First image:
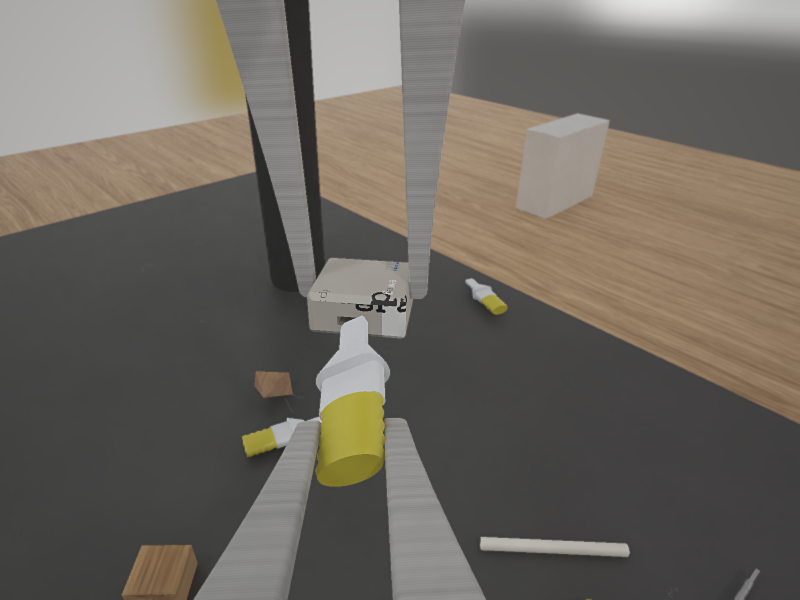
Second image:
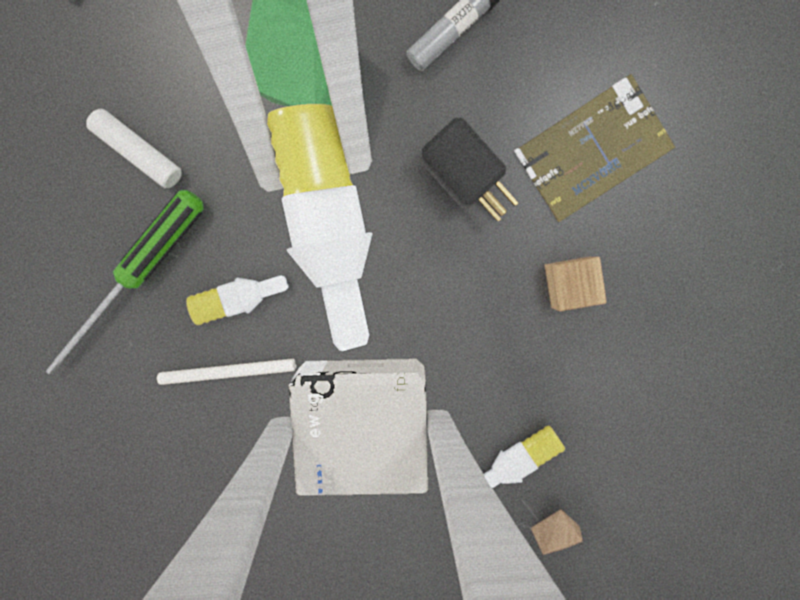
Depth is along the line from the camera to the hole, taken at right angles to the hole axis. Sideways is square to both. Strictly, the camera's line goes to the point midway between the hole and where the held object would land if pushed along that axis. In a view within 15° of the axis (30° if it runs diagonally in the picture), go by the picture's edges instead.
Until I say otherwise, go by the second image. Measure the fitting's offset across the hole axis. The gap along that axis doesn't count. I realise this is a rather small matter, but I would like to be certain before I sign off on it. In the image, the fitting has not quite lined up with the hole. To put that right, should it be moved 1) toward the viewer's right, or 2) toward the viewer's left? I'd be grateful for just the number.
1

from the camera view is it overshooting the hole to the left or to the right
to the left

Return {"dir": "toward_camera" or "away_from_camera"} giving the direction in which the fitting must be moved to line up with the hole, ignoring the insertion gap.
{"dir": "away_from_camera"}

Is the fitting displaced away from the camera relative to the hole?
No

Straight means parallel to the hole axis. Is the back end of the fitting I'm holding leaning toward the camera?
No.

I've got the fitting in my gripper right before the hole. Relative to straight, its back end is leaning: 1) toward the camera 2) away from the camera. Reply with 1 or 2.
2

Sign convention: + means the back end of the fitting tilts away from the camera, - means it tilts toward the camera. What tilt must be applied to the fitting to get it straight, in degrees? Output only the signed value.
-7

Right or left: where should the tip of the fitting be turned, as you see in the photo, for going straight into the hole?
left
